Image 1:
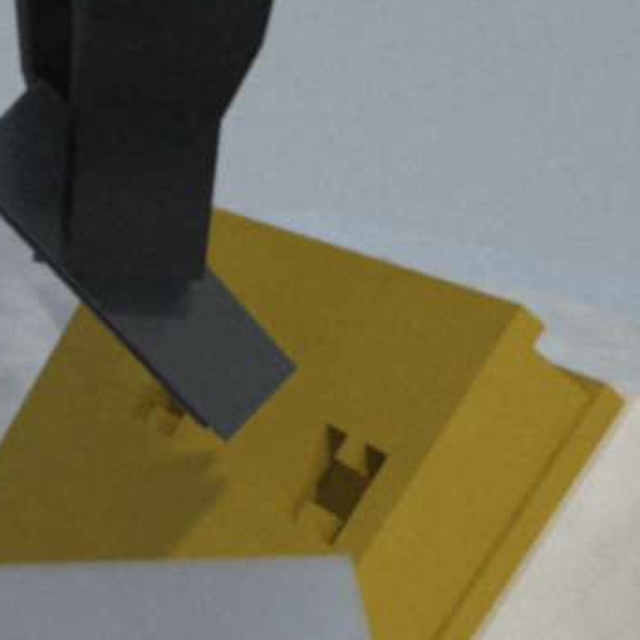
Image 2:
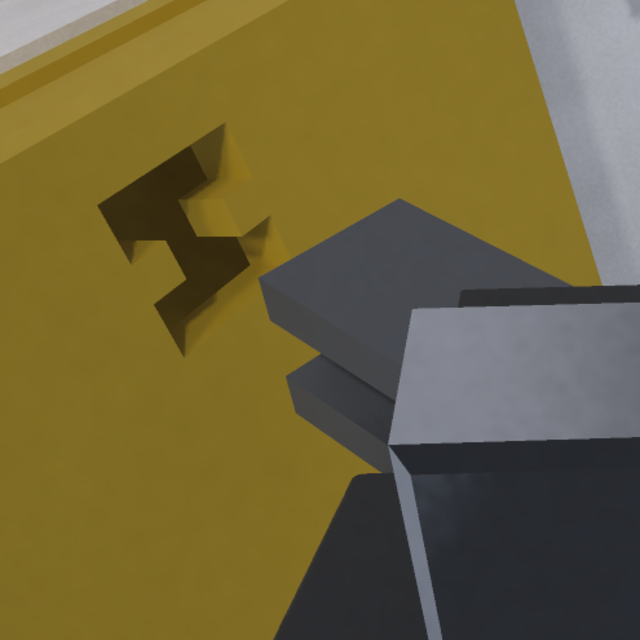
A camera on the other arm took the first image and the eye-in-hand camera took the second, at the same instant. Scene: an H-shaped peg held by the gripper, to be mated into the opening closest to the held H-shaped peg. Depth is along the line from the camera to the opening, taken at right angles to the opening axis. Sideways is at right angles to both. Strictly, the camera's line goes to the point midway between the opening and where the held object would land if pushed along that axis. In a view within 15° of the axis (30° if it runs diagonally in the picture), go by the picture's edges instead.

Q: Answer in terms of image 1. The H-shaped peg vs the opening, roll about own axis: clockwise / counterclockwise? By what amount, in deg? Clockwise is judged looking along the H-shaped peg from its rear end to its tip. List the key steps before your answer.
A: Across its tip, its midline runs from (212, 432) to (280, 362)
Matched to the opening, that would run from (212, 433) to (279, 362)
So it's rolled about 1° clockwise
Final answer: Clockwise, 1°
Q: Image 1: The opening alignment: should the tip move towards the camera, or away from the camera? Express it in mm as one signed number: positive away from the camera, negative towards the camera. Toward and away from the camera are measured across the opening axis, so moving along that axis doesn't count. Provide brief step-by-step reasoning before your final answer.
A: Image 1: tip at (246, 397), opening at (328, 483)
Image 2: tip at (347, 306), opening at (205, 238)
Let g be the gap along the axis, d the offset away from image 1's camera, and s the offset downward in image 1
s ≈ -4.9 mm
In image 1 it looks 20.7 mm out along the axis: 0.74 g + 0.67 d + 0.01 s = 20.7
In image 2 it looks 6.8 mm across the axis (down is positive): 0.87 d - 0.49 s = 6.8
Solving: g = 23.5 mm, d = 5.1 mm
Final answer: -5.1
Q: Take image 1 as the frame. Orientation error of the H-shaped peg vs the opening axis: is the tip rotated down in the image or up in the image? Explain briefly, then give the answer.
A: Tip at (246, 397)
50 mm back along its center line: (48, 181)
If it were straight, that would be at (25, 252)
The difference has a component of 76.2 px up in the image
At about 6.52 px/mm, that's 76.2 / 6.52 = 11.7 mm
Its rear end leans asin(11.7 / 50) = 14° that way, so its tip points down in the image
Final answer: Down
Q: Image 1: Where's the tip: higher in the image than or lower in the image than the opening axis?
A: Higher
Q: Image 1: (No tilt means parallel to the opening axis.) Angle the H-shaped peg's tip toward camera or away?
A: away
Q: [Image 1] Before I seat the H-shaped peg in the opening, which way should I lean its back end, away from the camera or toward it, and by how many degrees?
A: Toward the camera, by 16 degrees.
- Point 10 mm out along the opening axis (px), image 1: (294, 461)
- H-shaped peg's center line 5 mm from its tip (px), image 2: (379, 325)
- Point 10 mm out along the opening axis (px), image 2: (267, 238)
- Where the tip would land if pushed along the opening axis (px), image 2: (193, 298)
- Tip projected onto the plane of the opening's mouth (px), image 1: (328, 451)
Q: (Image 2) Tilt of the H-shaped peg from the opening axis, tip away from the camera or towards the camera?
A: Away
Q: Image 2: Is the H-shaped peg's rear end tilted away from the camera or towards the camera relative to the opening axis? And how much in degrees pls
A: Towards, 3°
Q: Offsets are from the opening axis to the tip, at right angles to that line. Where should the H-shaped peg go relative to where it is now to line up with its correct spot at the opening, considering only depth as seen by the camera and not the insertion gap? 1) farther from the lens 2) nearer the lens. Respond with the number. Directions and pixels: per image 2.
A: 1
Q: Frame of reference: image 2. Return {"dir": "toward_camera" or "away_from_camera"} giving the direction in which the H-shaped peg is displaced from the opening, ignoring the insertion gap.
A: {"dir": "toward_camera"}
